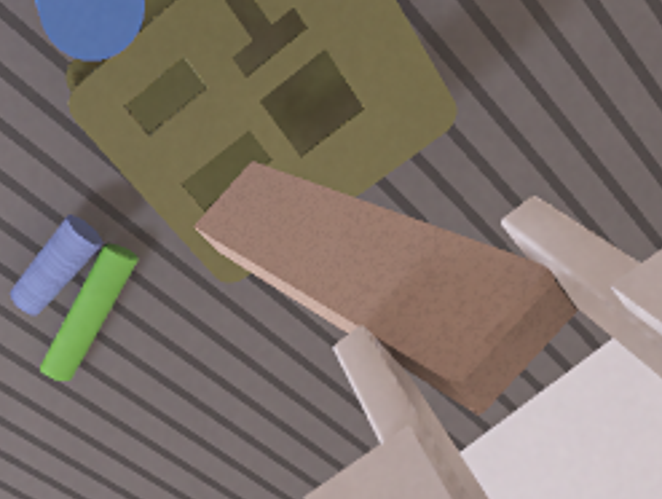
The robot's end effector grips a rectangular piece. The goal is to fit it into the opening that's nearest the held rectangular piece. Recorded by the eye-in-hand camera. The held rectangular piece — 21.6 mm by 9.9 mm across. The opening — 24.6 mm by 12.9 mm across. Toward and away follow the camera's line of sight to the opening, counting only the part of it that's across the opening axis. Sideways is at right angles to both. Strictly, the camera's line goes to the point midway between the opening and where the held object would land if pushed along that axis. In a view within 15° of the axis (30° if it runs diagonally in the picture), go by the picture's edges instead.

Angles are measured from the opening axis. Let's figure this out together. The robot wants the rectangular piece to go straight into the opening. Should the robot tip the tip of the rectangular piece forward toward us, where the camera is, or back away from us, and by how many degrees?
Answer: Forward toward us, 4.1 degrees.
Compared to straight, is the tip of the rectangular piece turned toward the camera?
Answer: No
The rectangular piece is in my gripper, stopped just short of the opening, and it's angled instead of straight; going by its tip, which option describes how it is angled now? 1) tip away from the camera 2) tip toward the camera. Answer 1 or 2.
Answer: 1
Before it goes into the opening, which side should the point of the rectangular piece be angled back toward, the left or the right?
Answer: It should be angled back toward the right.
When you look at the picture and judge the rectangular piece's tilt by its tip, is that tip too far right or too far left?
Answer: The tip is too far left.
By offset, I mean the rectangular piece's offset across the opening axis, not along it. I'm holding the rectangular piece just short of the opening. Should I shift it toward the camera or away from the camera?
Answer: I should shift it toward the camera.
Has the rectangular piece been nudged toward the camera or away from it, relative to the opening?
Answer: Away from it
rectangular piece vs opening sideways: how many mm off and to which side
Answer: 3.7 mm, right
